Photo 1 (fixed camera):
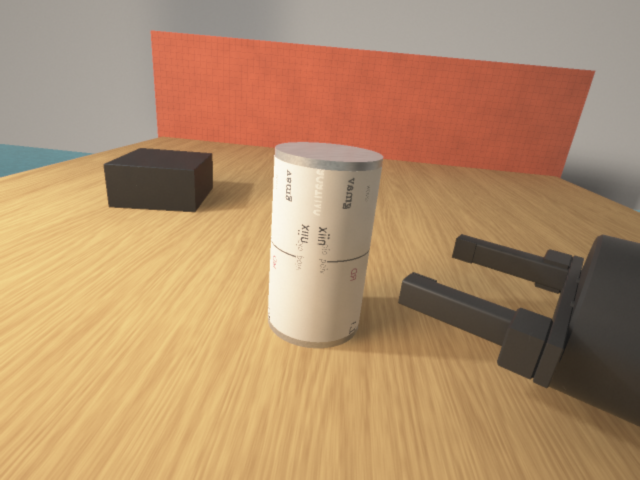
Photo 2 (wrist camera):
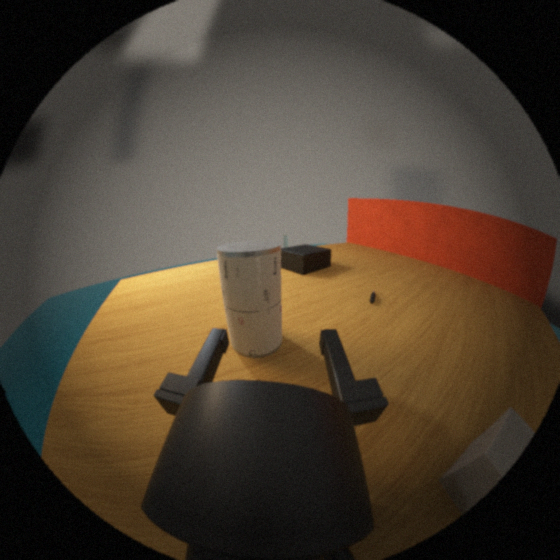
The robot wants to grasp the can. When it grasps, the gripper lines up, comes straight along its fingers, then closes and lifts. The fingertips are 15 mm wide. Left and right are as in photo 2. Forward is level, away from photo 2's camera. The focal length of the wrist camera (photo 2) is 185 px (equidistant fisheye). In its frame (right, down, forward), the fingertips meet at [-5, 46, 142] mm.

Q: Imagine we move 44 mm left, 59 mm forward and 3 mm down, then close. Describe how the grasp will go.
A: A finger hits the can on the way in.
